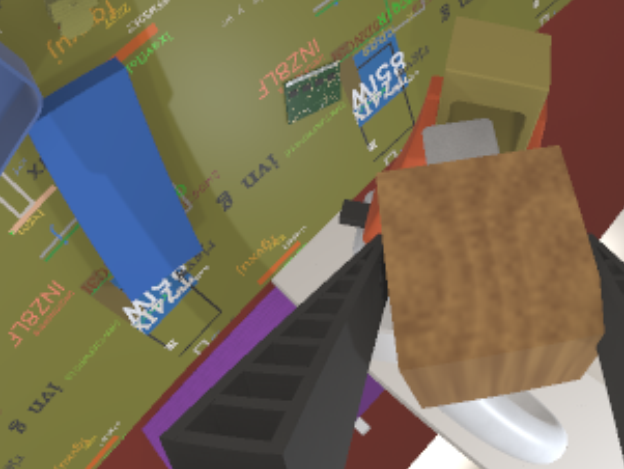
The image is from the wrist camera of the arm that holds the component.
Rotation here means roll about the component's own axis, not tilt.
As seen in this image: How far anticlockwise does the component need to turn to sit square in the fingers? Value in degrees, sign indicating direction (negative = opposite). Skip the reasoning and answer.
0

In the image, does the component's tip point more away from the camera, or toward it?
away

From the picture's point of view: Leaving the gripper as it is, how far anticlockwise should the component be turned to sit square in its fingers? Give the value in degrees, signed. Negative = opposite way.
0
